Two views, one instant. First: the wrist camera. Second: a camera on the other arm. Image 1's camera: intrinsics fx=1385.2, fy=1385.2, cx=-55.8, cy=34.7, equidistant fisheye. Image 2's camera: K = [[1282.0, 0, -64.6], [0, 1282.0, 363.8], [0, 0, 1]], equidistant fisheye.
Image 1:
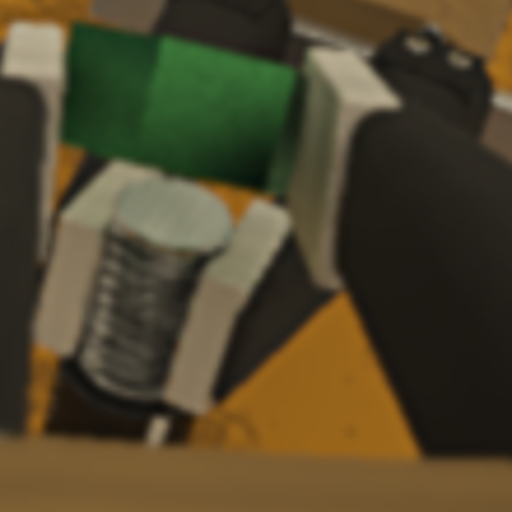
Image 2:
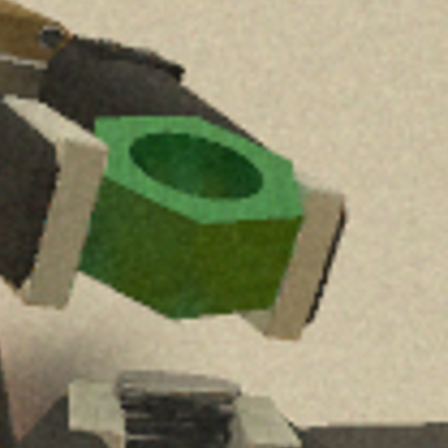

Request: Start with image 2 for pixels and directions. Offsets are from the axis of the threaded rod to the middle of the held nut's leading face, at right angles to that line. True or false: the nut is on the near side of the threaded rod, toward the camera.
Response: False

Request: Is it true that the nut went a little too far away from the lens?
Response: Yes

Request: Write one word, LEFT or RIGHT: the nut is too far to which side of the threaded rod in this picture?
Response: LEFT

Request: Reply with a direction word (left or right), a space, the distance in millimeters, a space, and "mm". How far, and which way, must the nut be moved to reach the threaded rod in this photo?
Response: right 2.2 mm

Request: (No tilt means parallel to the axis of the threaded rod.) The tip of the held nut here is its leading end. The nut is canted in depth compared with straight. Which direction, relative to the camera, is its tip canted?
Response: Away from the camera

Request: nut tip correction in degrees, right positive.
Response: 10
